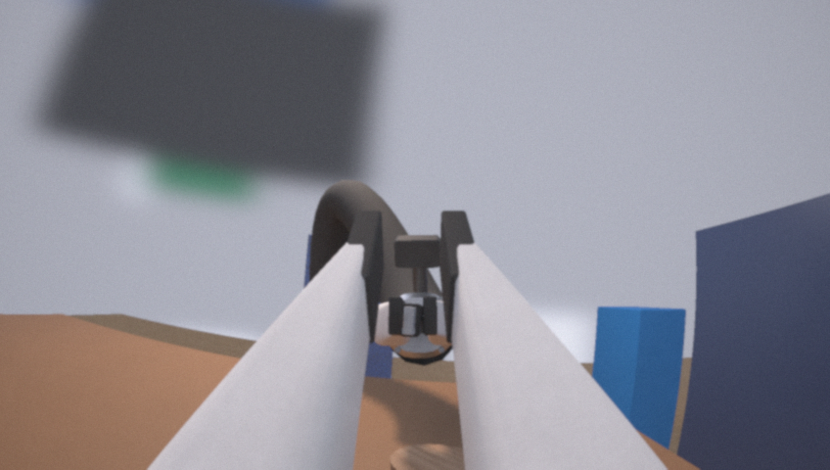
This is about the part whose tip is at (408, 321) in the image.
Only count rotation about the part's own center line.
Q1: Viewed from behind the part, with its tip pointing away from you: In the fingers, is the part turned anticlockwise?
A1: yes

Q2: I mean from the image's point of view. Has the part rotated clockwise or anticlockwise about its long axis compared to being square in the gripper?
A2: clockwise
